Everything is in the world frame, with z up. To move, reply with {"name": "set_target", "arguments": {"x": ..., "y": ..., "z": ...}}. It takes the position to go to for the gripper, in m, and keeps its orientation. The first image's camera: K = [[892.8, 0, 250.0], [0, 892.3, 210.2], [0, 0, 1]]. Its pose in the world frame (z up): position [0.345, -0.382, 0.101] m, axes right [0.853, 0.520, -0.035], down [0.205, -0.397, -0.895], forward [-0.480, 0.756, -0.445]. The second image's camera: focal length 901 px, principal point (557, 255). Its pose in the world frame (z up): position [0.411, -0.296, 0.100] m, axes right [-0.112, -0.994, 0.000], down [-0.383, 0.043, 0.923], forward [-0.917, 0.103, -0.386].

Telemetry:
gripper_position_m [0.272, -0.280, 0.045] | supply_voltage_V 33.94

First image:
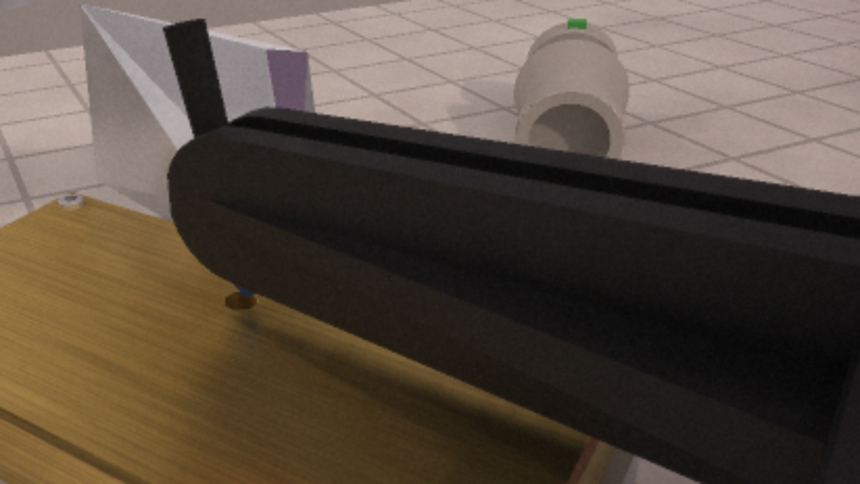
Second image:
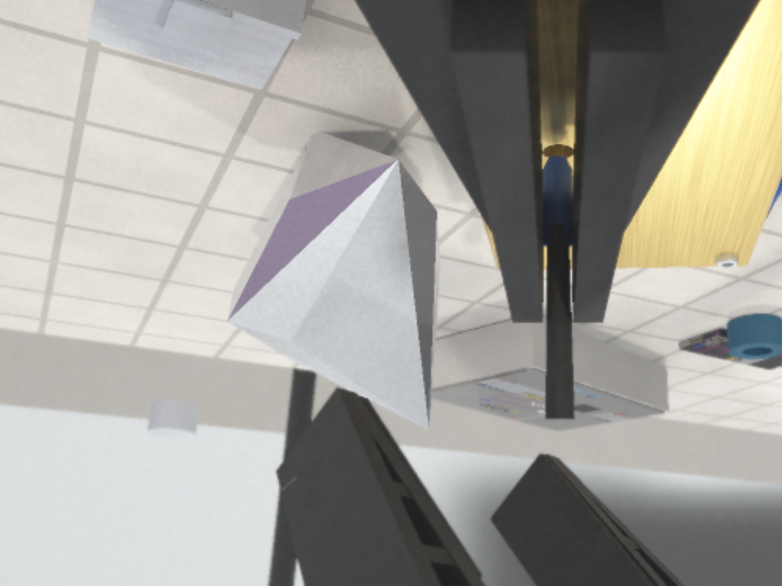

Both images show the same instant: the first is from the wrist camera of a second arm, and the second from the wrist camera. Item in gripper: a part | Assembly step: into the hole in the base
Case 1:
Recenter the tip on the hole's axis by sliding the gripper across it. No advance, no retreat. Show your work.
Now at [0.272, -0.280, 0.045]
Move by [-0.002, 0.000, 0.000]
x: 0.272 - 0.002 = 0.270
y: -0.280 + 0.000 = -0.280
z: 0.045 + 0.000 = 0.045
=> {"name": "set_target", "arguments": {"x": 0.270, "y": -0.280, "z": 0.045}}
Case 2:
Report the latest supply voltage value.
33.94 V
